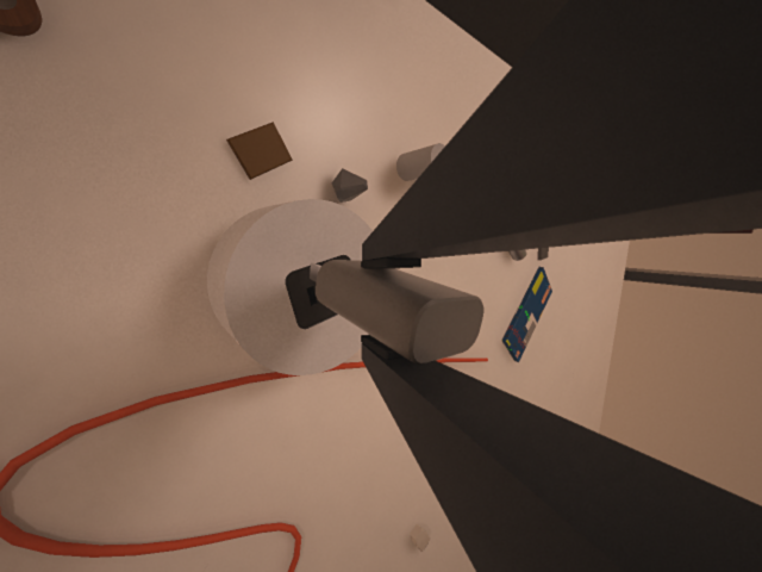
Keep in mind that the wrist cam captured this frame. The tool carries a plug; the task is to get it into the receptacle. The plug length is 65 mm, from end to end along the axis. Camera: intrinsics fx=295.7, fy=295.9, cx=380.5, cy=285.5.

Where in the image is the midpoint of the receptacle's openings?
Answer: (325, 290)

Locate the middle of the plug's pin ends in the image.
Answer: (325, 270)

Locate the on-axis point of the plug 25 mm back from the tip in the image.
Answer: (360, 286)

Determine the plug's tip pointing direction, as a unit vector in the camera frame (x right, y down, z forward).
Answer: [-0.63, -0.26, 0.73]

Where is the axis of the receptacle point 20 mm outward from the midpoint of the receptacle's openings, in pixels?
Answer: (350, 299)

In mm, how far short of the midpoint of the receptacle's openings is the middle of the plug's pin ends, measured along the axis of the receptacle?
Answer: 4 mm

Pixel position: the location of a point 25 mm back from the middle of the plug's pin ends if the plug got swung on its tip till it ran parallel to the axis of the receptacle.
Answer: (360, 277)

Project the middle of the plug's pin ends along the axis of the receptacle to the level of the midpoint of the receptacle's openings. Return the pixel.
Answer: (320, 269)

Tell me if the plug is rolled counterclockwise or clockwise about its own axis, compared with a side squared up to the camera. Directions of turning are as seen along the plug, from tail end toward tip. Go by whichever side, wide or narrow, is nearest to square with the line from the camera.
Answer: Counterclockwise

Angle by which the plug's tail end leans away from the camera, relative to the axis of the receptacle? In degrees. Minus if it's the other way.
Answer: 3

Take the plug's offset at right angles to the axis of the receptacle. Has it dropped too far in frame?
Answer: No

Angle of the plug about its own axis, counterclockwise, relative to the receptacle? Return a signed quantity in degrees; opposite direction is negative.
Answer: -18

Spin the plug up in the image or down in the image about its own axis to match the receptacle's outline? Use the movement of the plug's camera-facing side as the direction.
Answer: Down

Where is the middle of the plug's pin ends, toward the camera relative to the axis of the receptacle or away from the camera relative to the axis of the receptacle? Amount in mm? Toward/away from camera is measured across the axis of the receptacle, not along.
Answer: Toward, 5 mm

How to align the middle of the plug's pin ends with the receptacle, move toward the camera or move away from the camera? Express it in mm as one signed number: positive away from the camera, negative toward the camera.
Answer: 5

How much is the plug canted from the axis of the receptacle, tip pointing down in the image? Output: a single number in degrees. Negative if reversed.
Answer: -7

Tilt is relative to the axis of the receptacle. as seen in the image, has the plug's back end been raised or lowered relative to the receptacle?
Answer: it's been lowered.
